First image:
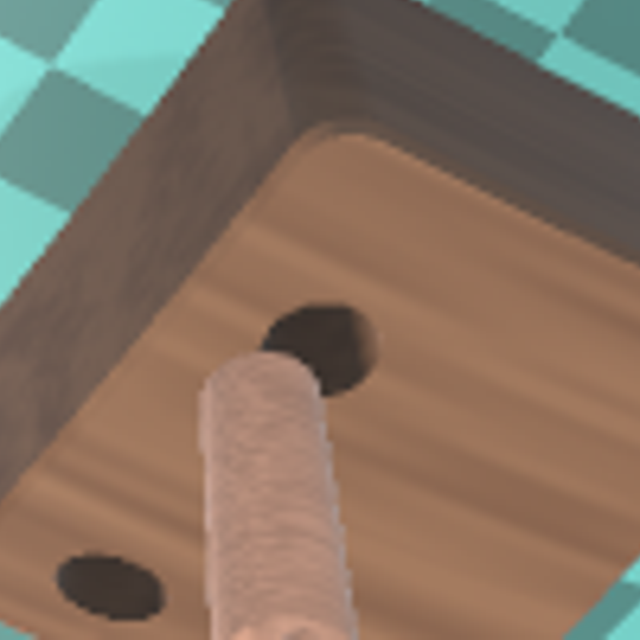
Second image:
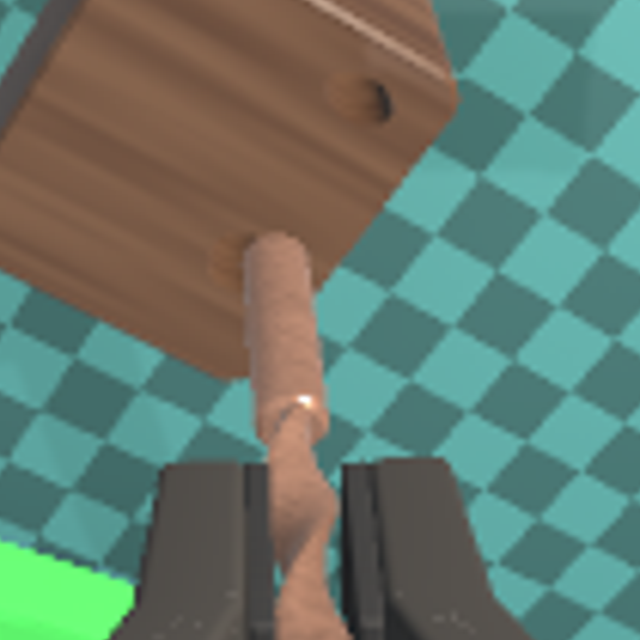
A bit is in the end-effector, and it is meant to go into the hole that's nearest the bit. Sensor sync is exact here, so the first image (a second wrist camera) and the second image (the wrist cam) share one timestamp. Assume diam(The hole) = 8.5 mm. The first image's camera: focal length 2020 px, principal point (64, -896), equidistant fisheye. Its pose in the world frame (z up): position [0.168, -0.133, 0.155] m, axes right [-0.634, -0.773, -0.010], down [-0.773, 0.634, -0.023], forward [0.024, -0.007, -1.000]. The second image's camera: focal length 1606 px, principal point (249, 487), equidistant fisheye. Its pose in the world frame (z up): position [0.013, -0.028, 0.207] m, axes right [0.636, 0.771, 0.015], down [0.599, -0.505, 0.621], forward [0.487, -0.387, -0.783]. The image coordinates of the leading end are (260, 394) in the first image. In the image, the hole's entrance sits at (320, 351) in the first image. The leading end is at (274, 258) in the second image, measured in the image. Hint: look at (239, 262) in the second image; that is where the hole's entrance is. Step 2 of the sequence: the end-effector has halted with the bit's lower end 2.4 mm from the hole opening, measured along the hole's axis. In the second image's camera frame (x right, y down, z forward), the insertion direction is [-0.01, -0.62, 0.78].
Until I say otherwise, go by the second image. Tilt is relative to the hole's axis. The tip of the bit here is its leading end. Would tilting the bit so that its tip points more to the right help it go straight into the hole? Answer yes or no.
yes
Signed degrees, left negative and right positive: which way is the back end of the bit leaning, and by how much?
+2°
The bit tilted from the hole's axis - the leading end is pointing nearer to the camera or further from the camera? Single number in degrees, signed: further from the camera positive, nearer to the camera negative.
-4
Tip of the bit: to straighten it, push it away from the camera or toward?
Away
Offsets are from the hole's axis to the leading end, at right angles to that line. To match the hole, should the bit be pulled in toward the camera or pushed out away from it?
Pushed out
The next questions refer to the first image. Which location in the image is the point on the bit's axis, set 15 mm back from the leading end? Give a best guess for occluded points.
(271, 510)
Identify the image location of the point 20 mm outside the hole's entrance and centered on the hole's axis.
(353, 520)
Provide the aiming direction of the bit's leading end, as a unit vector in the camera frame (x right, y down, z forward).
[0.04, 0.09, 1.00]
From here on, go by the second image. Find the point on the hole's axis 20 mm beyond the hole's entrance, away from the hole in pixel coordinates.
(241, 350)
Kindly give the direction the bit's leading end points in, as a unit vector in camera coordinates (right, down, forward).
[-0.05, -0.67, 0.74]
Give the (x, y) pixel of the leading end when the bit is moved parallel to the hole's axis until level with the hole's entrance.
(274, 248)
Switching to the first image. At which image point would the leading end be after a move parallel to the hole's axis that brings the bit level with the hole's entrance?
(257, 375)
